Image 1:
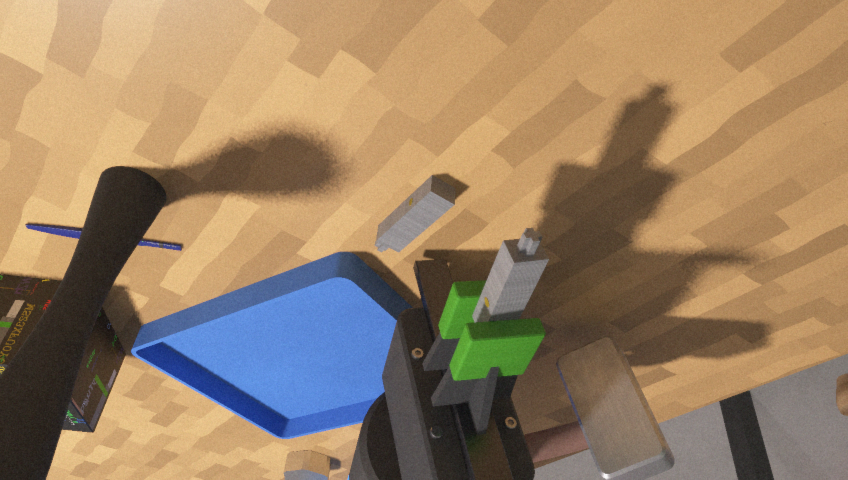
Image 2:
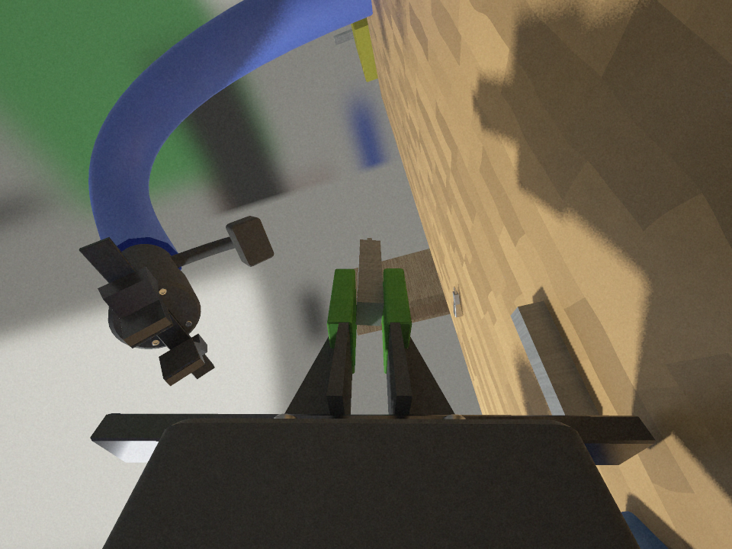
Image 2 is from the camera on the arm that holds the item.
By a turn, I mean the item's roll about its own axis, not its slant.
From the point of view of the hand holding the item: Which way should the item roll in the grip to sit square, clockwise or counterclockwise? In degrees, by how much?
4 degrees counterclockwise

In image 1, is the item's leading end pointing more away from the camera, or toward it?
toward
